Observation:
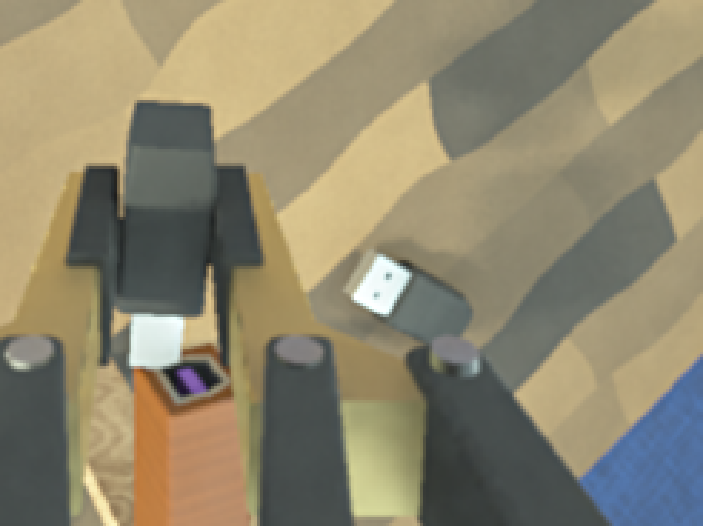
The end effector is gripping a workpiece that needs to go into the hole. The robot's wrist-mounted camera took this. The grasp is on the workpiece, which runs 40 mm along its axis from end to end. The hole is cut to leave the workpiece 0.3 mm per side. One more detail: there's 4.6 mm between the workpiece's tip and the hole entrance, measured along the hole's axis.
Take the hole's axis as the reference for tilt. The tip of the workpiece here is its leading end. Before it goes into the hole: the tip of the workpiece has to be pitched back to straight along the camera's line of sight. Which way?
Toward the lens
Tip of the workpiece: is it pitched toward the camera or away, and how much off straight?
Away, 11°
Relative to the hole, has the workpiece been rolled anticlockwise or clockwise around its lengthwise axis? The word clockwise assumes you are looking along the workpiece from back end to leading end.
Clockwise
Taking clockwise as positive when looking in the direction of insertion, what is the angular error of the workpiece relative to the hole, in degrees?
23°
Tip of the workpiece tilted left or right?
Left
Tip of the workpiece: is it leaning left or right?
Left.
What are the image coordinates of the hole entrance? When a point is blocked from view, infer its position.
(192, 376)
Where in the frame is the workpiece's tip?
(154, 348)
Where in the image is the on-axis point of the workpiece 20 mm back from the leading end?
(163, 241)
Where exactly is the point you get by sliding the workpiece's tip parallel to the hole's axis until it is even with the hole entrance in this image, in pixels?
(154, 375)
